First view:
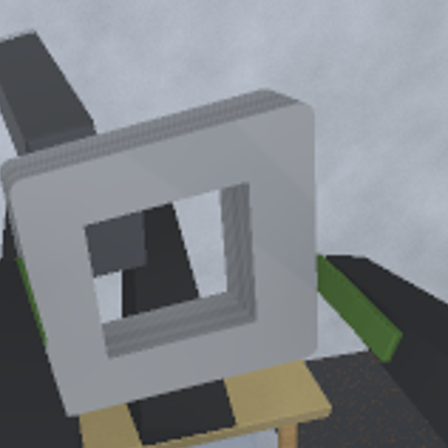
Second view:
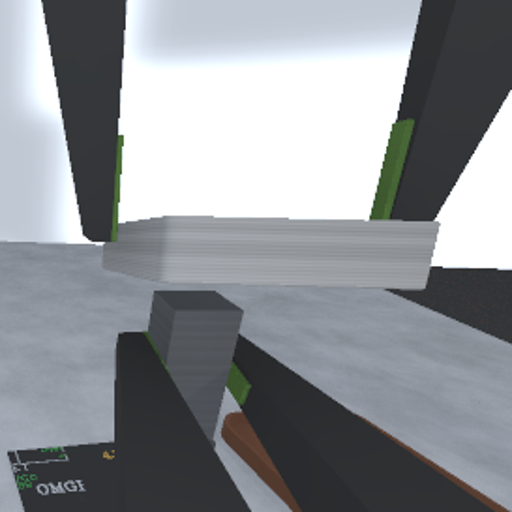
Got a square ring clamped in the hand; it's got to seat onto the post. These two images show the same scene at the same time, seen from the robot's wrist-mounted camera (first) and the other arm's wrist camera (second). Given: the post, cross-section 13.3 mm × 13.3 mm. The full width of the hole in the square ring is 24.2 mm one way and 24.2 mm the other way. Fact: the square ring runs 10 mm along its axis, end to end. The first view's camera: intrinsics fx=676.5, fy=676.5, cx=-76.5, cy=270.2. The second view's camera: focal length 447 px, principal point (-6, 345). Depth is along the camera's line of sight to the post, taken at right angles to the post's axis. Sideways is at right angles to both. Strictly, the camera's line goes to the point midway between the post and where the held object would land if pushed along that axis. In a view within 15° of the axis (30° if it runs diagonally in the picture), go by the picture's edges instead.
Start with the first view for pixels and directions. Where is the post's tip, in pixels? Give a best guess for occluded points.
(106, 244)
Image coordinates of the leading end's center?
(150, 248)
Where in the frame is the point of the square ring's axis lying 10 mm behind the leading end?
(172, 274)
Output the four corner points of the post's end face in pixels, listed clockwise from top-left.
(63, 223), (142, 203), (146, 264), (72, 282)
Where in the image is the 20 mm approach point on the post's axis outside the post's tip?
(144, 320)
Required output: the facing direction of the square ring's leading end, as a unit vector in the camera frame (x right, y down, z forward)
[-0.05, -0.43, 0.90]
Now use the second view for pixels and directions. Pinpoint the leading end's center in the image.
(228, 276)
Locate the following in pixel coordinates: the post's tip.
(196, 299)
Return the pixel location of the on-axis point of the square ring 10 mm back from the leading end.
(235, 226)
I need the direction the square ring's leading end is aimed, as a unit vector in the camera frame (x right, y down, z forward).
[-0.02, 0.97, 0.23]
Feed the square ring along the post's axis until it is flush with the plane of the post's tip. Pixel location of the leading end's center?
(223, 298)
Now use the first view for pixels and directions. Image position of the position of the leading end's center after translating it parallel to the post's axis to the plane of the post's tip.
(140, 232)
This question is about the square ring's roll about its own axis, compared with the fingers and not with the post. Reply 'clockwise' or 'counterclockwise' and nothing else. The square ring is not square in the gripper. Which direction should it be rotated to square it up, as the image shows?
clockwise
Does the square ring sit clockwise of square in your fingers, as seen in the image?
No
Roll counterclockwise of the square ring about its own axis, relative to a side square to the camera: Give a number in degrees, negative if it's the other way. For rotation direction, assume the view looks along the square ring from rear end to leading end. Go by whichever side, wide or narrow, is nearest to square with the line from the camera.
-28
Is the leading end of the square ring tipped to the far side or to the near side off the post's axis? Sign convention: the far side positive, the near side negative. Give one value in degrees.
+10
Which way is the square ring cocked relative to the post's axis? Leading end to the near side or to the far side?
far side
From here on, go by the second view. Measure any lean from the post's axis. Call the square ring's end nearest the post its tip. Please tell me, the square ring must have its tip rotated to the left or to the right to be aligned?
To the left.
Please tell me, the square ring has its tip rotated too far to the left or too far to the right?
Too far to the right.
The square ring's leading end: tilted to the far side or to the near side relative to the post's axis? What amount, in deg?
11 deg to the near side
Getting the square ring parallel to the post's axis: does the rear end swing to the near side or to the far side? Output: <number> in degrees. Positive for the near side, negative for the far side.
+11
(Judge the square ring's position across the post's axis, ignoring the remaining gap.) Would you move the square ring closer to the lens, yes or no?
Yes
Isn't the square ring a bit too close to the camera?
No
